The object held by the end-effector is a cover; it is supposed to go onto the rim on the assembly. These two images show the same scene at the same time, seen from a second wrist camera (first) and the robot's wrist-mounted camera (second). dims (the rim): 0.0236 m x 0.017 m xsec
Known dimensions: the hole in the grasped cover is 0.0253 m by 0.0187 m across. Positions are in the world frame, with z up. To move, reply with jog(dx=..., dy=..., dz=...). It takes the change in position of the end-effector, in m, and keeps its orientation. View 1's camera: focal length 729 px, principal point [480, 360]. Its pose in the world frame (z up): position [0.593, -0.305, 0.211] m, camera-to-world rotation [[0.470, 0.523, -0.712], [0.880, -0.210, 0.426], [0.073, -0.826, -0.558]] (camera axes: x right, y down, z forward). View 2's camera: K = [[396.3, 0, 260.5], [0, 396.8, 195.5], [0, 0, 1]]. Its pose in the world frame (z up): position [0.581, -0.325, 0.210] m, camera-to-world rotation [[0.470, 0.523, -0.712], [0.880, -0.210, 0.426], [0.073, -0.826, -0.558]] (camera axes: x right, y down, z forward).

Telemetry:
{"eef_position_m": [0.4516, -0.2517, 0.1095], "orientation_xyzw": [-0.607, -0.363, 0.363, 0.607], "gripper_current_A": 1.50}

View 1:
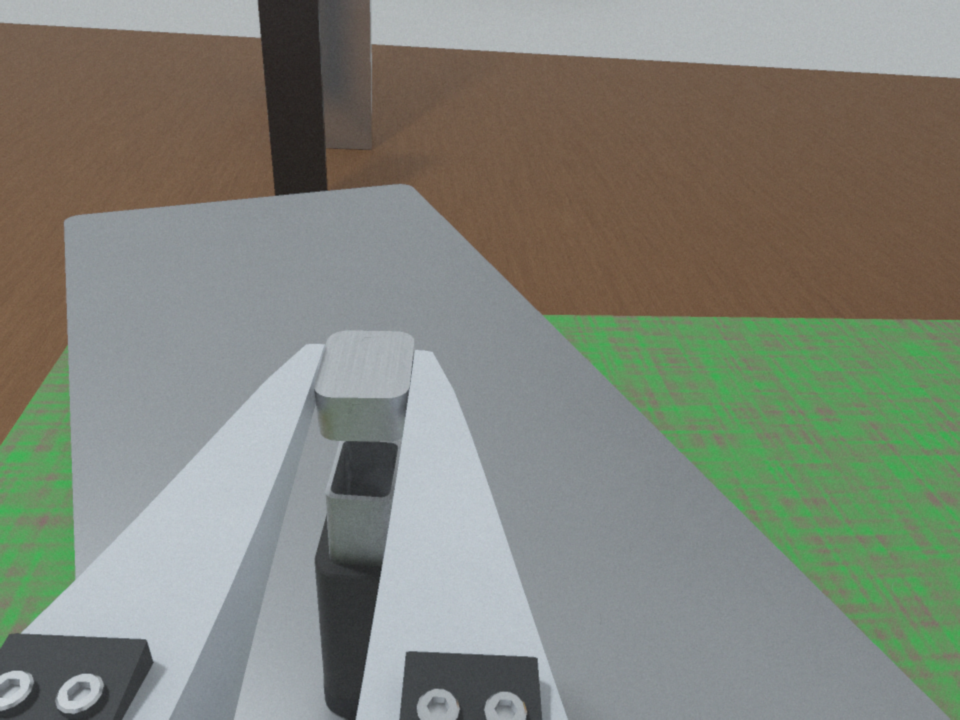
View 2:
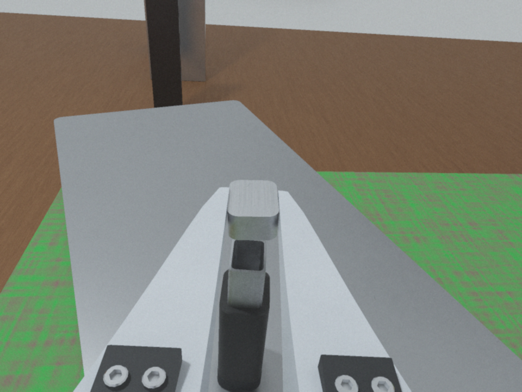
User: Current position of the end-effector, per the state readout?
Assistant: [0.4516, -0.2517, 0.1095]

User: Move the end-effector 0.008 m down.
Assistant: jog(dx=0.0000, dy=0.0000, dz=-0.0080)

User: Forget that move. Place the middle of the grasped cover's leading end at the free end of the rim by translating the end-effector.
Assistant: jog(dx=0.0021, dy=-0.0021, dz=-0.0182)
